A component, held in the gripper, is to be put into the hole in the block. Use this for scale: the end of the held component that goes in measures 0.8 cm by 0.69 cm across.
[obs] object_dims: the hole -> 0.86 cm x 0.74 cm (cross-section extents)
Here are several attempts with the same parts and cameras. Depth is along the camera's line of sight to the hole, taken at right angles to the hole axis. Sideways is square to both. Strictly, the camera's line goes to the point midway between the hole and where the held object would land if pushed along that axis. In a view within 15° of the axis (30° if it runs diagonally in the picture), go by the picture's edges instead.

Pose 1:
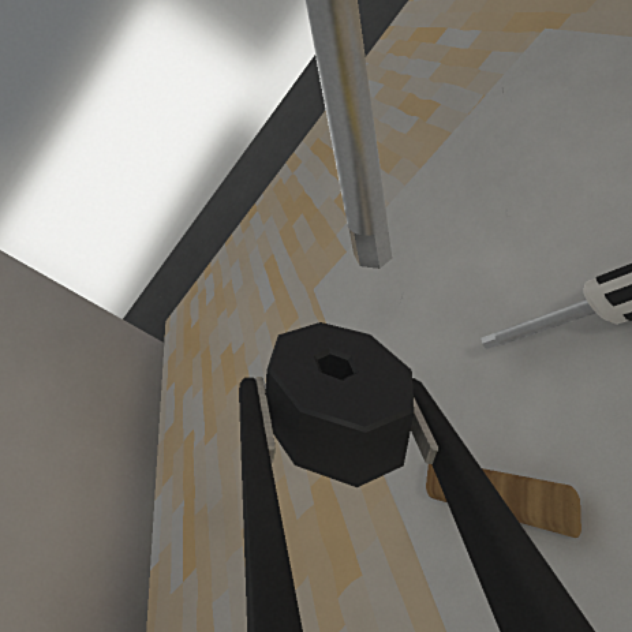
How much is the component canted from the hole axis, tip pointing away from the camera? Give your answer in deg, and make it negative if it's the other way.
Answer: 16

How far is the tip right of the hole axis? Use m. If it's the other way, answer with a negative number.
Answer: 0.0048
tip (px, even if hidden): [372, 257]
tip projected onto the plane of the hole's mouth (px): [357, 365]
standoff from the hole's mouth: 0.0290 m

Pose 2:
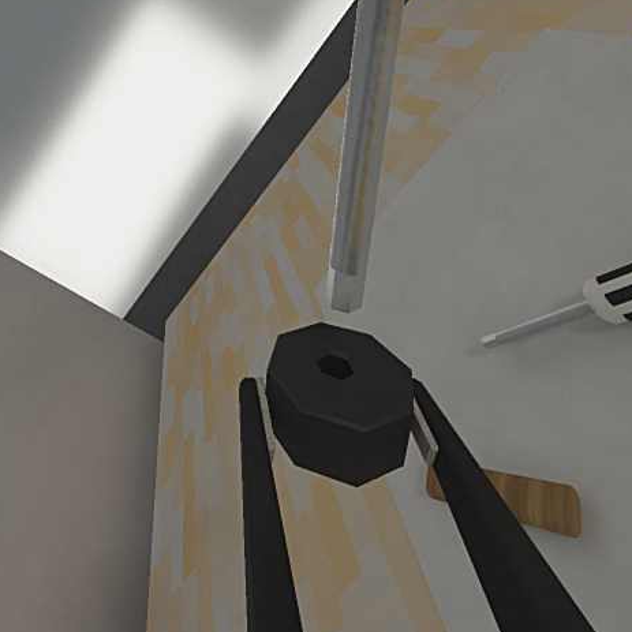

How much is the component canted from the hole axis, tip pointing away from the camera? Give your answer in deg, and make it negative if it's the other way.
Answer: 0

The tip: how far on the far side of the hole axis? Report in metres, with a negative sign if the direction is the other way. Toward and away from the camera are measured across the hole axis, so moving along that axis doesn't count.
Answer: 0.0000

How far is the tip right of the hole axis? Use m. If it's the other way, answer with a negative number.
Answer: 0.0000
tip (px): [343, 303]
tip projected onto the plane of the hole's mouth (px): [335, 363]
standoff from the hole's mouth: 0.0167 m

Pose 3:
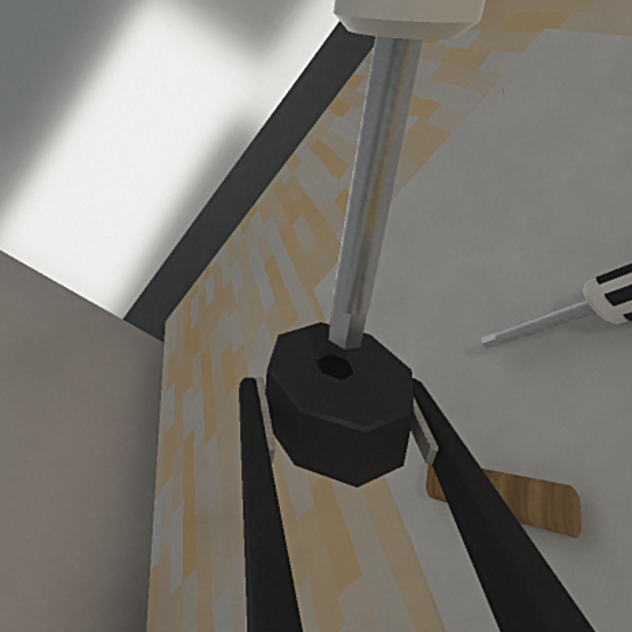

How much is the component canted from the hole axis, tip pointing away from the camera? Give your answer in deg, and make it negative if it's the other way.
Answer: 1

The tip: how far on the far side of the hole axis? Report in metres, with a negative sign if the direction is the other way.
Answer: -0.0014

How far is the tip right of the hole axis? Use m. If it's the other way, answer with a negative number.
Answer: 0.0011
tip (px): [344, 338]
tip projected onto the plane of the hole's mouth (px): [340, 368]
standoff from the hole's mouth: 0.0085 m

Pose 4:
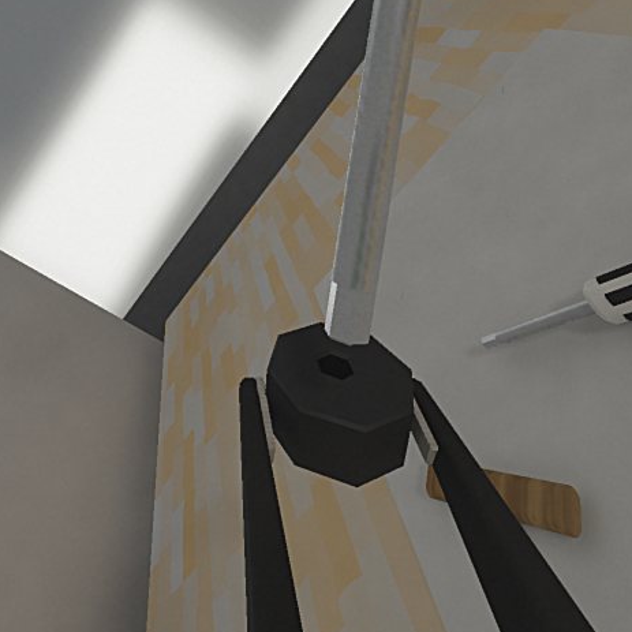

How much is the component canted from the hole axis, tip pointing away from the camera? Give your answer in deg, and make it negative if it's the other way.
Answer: -19

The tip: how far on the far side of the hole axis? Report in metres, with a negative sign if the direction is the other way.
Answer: -0.0216
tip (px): [345, 338]
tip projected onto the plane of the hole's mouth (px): [332, 439]
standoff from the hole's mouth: 0.0241 m

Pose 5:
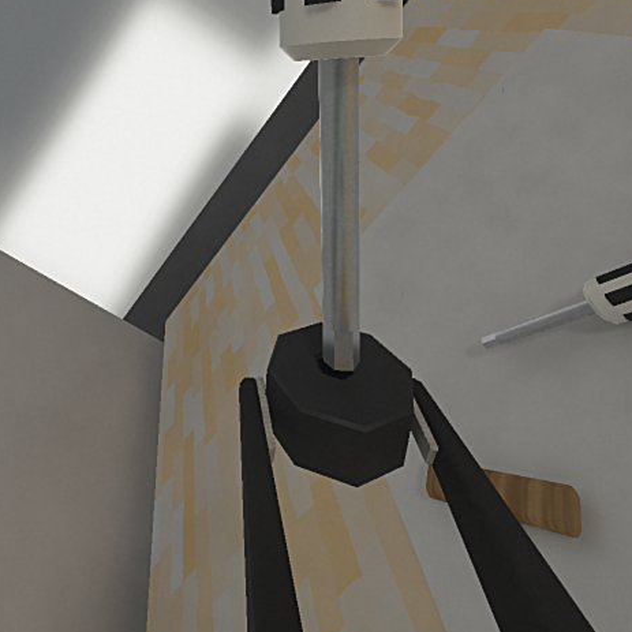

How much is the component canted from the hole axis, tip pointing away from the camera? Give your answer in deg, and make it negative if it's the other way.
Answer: -7

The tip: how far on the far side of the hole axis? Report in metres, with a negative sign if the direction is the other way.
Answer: -0.0035

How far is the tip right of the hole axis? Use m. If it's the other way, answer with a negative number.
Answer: 0.0012
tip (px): [341, 363]
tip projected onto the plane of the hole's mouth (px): [339, 375]
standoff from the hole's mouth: 0.0034 m

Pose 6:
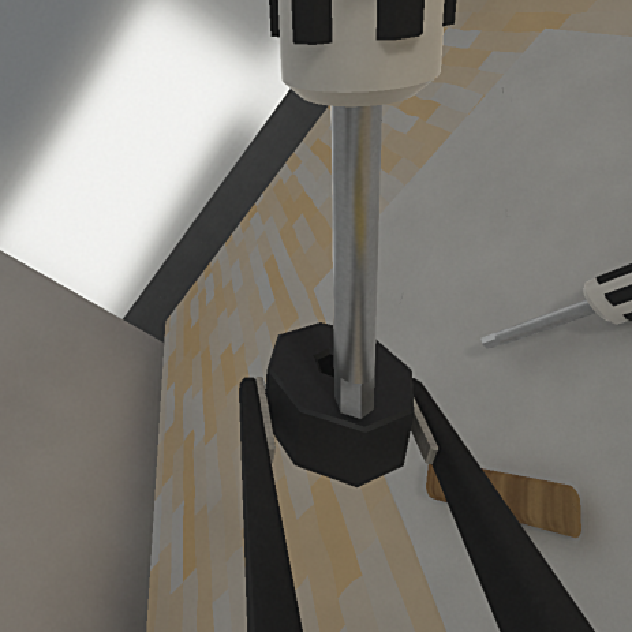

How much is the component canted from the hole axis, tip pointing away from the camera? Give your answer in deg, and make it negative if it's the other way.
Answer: 5

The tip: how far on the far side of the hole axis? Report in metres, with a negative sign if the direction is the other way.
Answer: -0.0116

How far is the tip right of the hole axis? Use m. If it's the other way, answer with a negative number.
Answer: 0.0049
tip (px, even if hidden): [353, 404]
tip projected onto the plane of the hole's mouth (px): [353, 406]
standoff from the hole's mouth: 0.0006 m

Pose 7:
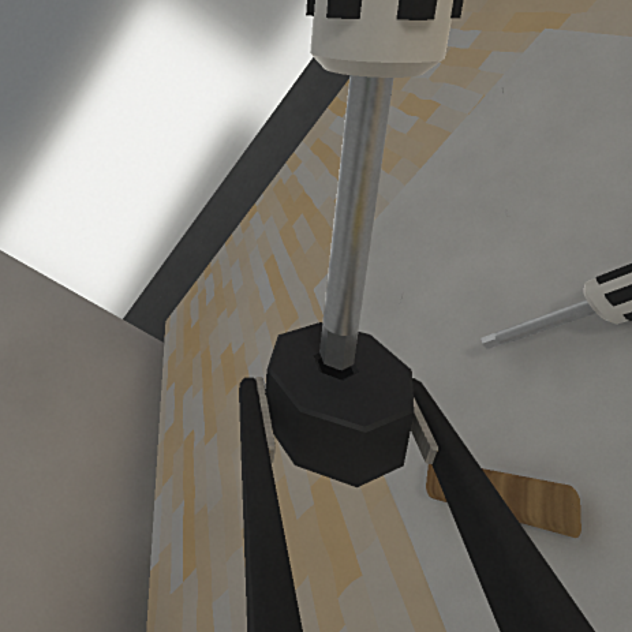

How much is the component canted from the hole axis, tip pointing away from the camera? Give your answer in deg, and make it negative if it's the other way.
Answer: 0

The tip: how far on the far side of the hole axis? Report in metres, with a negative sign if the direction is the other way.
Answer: 0.0000

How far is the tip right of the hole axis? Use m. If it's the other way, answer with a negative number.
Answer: 0.0000
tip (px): [336, 359]
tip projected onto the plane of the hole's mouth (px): [335, 363]
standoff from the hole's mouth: 0.0011 m

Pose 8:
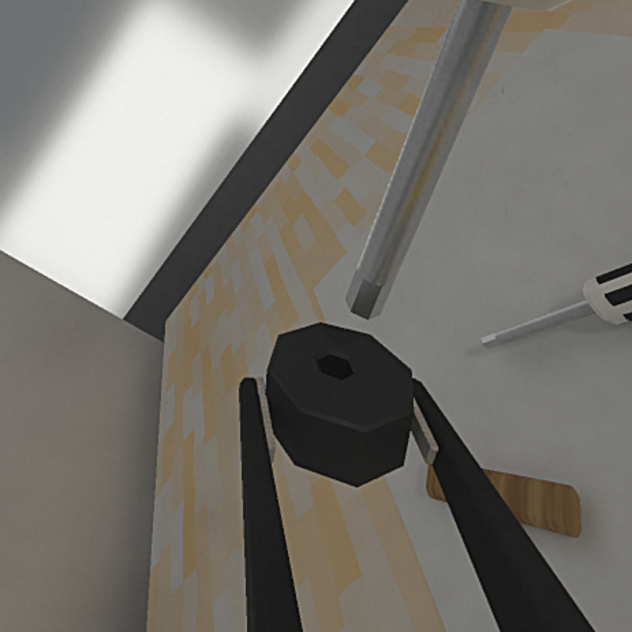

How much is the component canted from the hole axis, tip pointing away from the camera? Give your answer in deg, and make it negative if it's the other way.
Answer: 3

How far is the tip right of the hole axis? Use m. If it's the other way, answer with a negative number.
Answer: 0.0040
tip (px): [361, 308]
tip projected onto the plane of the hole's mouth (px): [353, 363]
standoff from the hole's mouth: 0.0156 m
